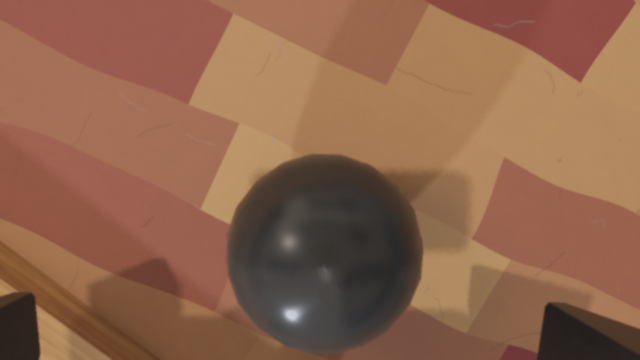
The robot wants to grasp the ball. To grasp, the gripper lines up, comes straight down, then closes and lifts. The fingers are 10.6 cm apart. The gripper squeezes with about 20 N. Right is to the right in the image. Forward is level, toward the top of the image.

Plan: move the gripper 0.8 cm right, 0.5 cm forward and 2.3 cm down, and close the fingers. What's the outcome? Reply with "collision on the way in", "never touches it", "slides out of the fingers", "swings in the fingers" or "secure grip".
slides out of the fingers

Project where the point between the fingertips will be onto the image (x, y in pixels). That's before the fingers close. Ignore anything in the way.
(328, 263)

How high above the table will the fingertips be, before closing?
4.9 cm
